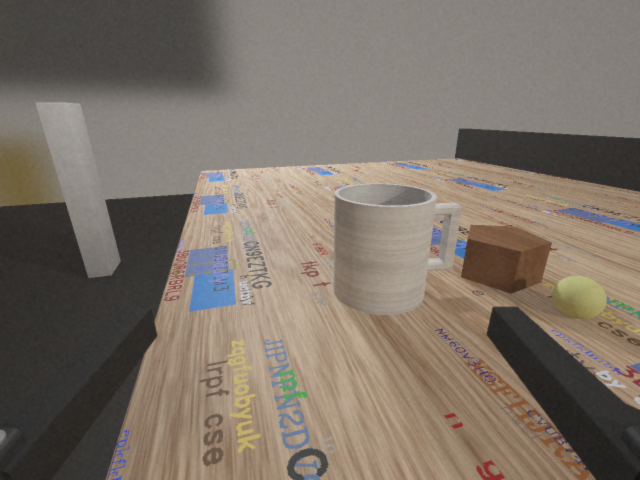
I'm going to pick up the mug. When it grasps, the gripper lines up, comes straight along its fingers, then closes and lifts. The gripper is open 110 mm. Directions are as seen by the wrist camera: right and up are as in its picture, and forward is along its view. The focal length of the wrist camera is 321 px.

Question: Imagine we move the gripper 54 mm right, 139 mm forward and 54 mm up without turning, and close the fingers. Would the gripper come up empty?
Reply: Yes

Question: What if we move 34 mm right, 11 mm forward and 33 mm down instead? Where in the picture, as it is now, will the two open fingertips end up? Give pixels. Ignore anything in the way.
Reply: (262, 405) and (565, 405)

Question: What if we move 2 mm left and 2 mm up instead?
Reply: (147, 317) and (482, 316)

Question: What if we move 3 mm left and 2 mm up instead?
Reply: (146, 317) and (481, 316)

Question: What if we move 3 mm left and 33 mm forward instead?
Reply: (186, 302) and (441, 301)

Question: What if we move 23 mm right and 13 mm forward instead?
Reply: (233, 313) and (532, 312)

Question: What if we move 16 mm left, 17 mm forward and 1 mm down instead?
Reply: (135, 313) and (422, 312)

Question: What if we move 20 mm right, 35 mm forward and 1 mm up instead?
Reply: (241, 300) and (492, 299)
